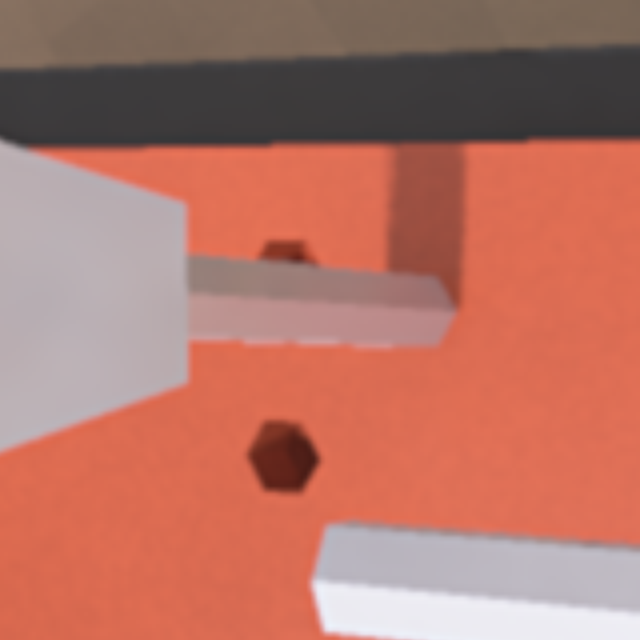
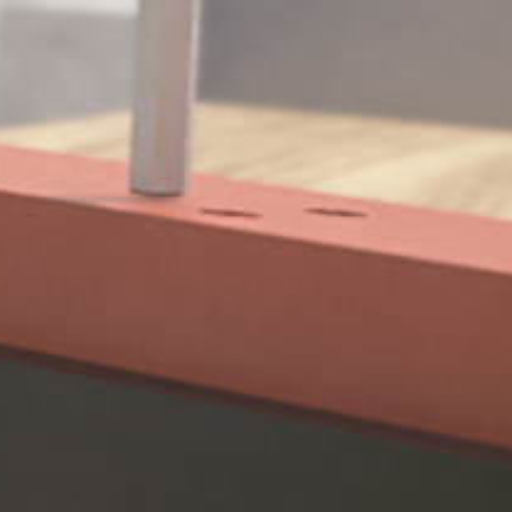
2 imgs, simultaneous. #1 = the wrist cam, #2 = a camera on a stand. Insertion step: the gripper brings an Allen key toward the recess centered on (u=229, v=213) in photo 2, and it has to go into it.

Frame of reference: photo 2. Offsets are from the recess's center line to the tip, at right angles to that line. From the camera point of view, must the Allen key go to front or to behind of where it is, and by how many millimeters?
To front, 7.5 mm

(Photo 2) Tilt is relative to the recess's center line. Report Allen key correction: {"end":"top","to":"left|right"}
{"end":"top","to":"right"}

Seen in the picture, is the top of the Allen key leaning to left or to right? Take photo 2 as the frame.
left

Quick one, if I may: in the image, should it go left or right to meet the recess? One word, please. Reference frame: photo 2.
right

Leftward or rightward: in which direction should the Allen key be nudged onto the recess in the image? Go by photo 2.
Rightward

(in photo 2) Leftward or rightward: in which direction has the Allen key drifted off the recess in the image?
Leftward
